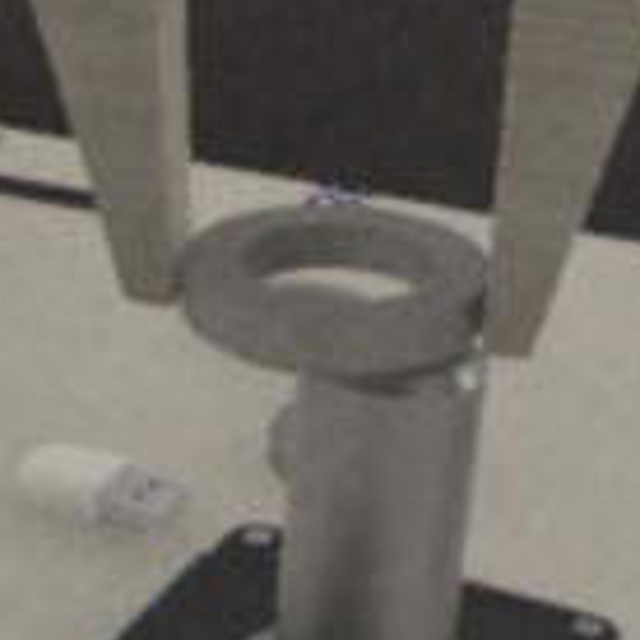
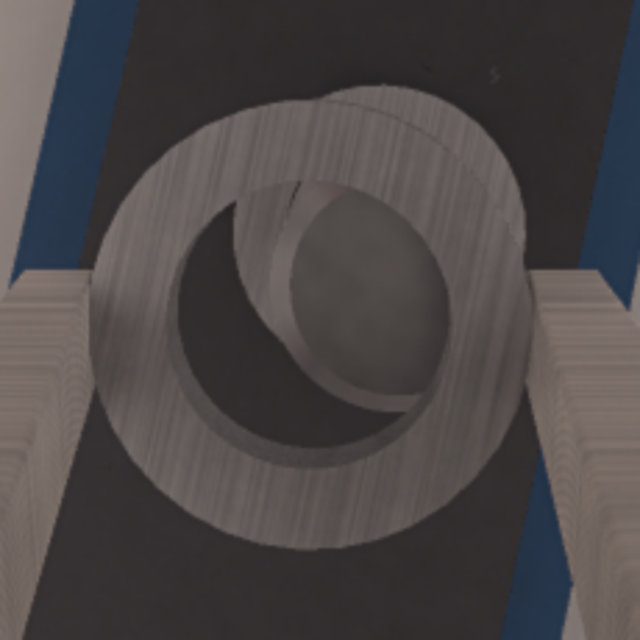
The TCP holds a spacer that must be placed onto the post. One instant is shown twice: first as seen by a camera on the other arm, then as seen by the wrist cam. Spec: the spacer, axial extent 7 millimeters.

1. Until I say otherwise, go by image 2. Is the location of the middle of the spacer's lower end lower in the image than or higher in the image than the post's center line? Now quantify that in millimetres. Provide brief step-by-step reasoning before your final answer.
Leading end at [313, 311], post at [397, 286]
Gap along the axis ≈ 4.3 mm
Pushed straight on, it lands at [313, 303]
Its miss has a component of 17.6 px toward the bottom of the picture
Scale that way ≈ 10.61 px/mm
Offset = 17.6 / 10.61 = 1.7 mm
Answer: 1.7 mm lower

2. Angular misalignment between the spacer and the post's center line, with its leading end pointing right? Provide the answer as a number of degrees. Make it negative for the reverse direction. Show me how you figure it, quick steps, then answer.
Leading end at [313, 311]
10 mm back along its center line: [305, 332]
If it were straight, that would be at [311, 329]
The difference has a component of 5.6 px left
At about 11.8 px/mm, that's 5.6 / 11.8 = 0.5 mm
Its rear end leans asin(0.5 / 10) = 3° that way, so its leading end points right
Answer: 3

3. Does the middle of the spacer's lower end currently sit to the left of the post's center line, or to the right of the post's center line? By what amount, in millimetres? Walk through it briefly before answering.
Leading end at [313, 311], post at [397, 286]
Gap along the axis ≈ 4.3 mm
Pushed straight on, it lands at [313, 303]
Its miss has a component of 84.0 px left
Scale that way ≈ 10.52 px/mm
Offset = 84.0 / 10.52 = 8.0 mm
Answer: 8.0 mm left
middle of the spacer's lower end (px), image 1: [335, 307]
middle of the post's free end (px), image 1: [396, 342]
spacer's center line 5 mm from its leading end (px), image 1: [336, 271]
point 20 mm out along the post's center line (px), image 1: [411, 196]
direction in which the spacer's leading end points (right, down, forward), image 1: [-0.07, 0.92, 0.39]
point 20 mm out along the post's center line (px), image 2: [409, 320]
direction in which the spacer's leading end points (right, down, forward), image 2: [0.05, 0.02, 1.00]
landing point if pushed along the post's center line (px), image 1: [332, 338]
